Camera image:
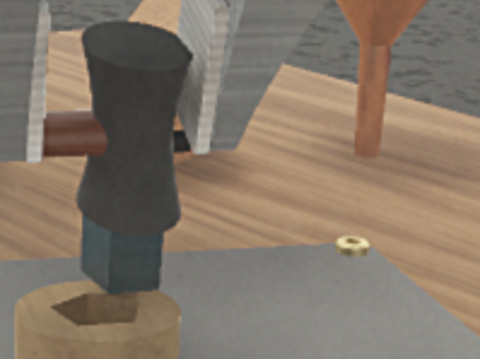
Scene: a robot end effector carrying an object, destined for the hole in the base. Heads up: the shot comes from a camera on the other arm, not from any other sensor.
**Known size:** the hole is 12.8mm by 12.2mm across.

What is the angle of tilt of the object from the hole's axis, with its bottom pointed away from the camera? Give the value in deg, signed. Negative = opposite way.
8

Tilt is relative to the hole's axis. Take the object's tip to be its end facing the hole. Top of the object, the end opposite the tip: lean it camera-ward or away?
Away

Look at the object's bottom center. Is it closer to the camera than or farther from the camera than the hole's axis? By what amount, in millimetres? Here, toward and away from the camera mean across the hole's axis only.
Farther, 5.8 mm

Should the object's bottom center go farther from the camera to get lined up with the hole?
No

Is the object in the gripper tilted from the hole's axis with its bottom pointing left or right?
Left

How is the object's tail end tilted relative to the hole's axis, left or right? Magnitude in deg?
Right, 2 degrees

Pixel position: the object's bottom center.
(124, 275)

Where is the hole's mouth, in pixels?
(98, 309)

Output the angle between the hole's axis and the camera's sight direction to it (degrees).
68 degrees

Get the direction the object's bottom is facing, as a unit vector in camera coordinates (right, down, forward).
[-0.11, 0.86, 0.49]

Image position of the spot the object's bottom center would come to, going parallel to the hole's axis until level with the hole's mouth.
(124, 294)
